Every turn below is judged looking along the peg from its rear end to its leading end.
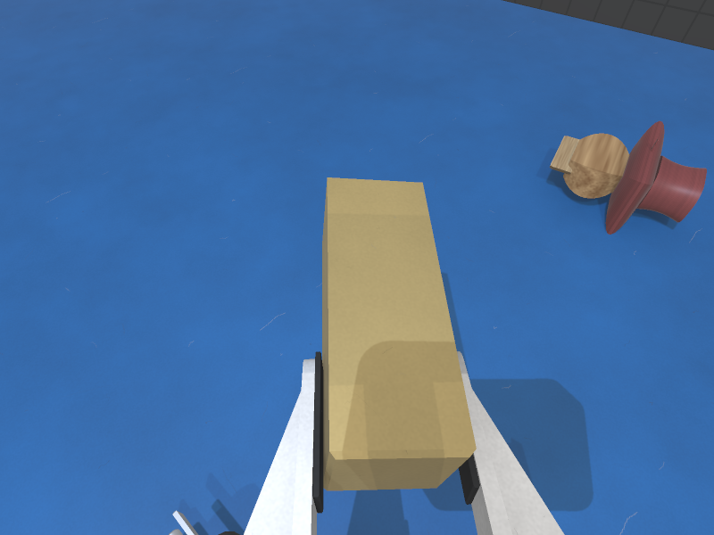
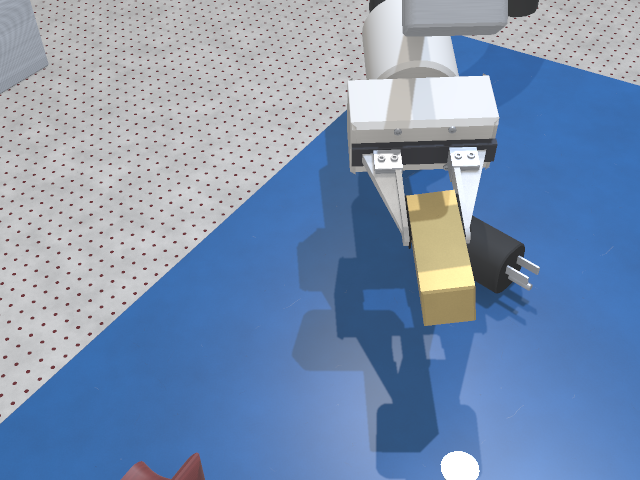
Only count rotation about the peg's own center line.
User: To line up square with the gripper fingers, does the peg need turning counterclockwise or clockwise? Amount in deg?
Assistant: counterclockwise, 7.1°

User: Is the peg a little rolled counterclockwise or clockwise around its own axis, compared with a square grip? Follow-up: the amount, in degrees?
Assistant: clockwise, 7.1°
